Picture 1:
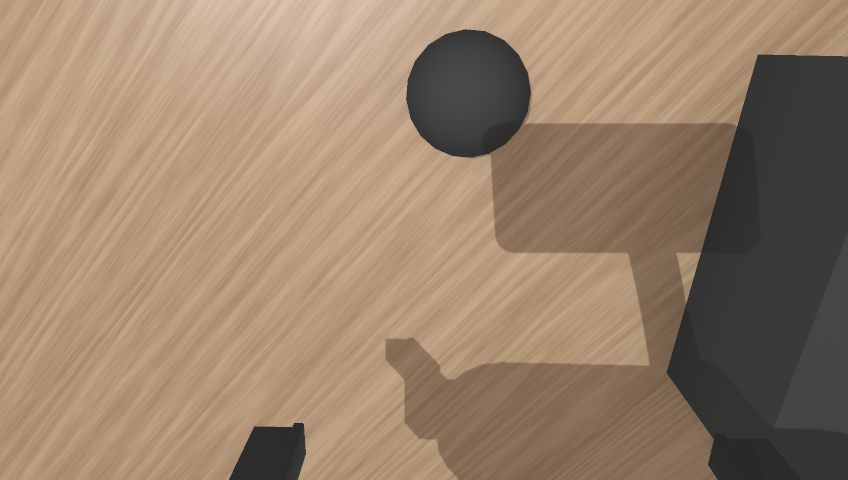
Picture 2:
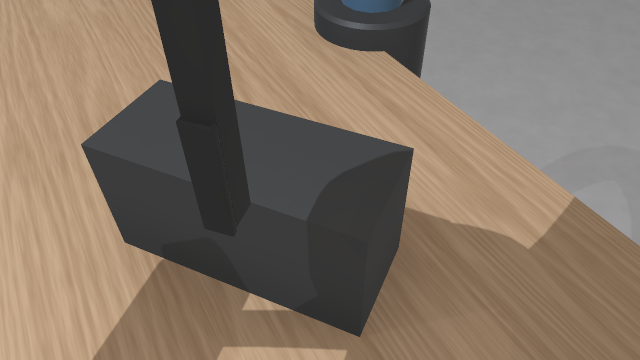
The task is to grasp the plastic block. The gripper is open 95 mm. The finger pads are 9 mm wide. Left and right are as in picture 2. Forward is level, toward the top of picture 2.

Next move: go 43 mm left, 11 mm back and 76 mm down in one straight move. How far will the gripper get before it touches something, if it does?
All the way
